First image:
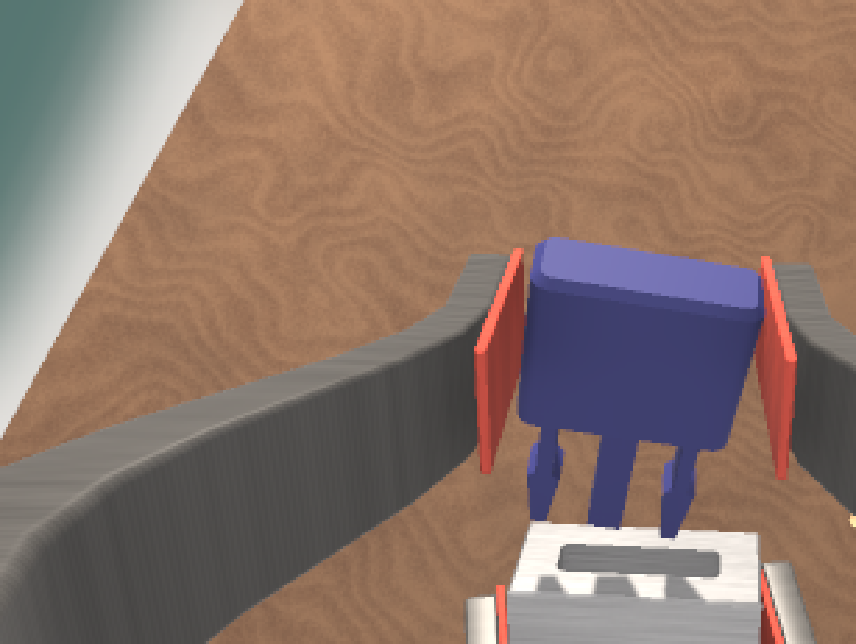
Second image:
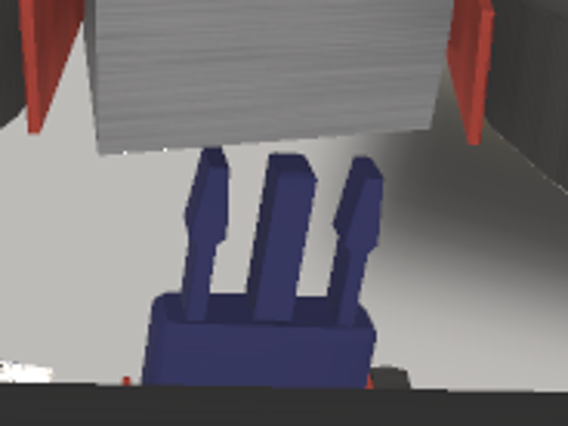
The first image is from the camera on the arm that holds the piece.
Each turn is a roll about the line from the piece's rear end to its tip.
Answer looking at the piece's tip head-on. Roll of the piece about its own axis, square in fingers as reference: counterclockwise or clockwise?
Counterclockwise
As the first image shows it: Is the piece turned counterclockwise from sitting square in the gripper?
No
